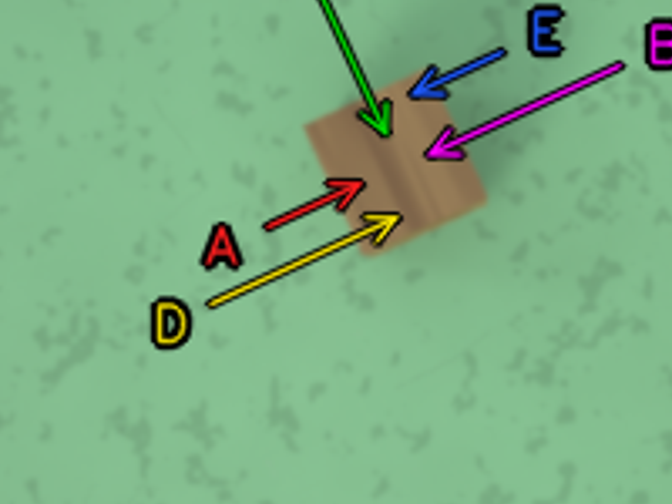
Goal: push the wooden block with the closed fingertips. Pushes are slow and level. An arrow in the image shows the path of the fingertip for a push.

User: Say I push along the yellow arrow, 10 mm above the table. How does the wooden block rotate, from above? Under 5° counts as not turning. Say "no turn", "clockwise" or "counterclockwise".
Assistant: counterclockwise

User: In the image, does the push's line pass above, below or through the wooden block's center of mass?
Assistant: Below it

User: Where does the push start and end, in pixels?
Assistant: From [210, 304] to [395, 218]
